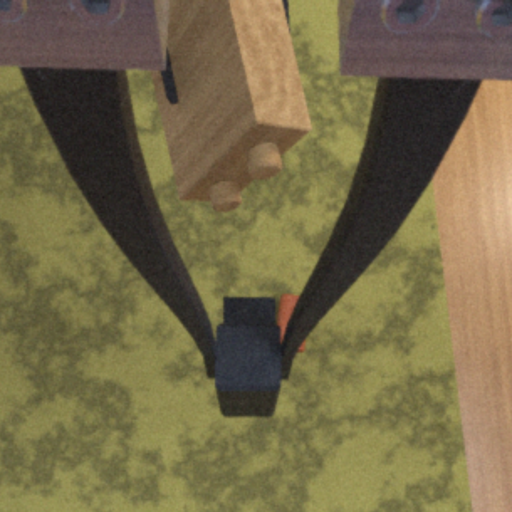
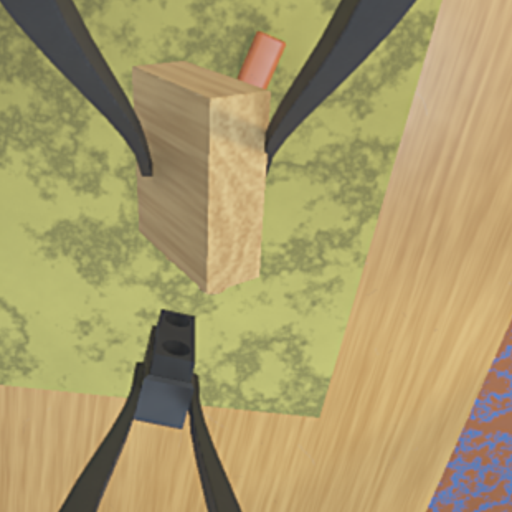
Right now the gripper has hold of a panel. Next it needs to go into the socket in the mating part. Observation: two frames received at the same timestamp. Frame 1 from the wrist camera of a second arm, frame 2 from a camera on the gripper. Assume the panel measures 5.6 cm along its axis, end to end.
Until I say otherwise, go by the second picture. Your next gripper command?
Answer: Swing the panel's back end 13° to the right and 12° further from the camera, pivoting on its leading end. Twist it 32° clockwise, as seen from its back end. Shift the panel 16.5 mm further from the camera. Then push it straight in.
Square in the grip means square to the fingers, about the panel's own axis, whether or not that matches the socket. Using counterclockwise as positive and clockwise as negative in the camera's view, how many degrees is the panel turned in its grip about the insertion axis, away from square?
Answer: +32°
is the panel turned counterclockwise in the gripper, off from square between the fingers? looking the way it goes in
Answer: yes
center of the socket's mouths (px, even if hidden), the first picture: [248, 320]
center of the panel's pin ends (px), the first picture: [246, 191]
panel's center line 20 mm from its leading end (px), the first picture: [229, 116]
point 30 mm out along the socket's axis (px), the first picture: [250, 220]
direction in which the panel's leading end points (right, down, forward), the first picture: [0.22, 0.97, -0.03]
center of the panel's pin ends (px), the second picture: [194, 271]
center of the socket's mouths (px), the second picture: [177, 333]
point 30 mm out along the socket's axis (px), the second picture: [199, 250]
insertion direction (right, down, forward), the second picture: [-0.25, 0.93, 0.26]
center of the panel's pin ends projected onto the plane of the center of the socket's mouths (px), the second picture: [171, 358]
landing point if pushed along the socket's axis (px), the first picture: [244, 296]
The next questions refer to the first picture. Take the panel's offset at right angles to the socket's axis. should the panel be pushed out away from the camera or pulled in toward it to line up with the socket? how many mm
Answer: pushed out away from the camera, 16.4 mm
